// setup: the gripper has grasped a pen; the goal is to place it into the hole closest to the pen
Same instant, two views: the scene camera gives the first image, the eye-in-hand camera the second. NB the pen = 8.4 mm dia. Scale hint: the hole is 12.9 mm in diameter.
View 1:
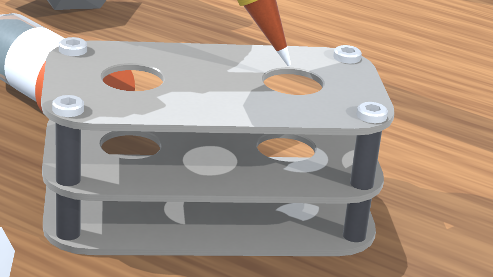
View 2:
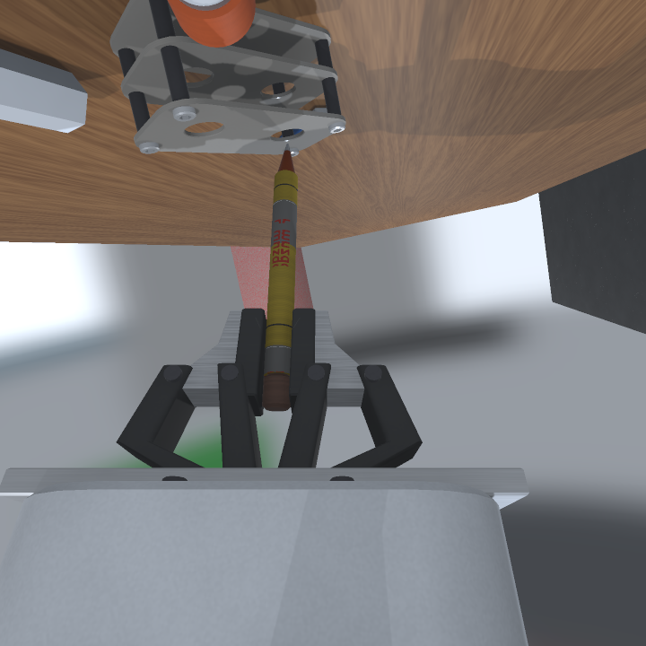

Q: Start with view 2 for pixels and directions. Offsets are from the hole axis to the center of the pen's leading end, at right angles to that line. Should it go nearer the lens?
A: No
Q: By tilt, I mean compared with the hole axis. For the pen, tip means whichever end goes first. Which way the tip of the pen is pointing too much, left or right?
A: It points too much to the right.
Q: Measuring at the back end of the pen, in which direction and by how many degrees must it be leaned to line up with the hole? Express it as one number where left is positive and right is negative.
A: -10.4°
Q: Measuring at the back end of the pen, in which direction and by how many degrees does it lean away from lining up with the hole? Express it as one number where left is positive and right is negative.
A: +10.4°
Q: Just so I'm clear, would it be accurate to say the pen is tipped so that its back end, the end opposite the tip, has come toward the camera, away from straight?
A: Yes
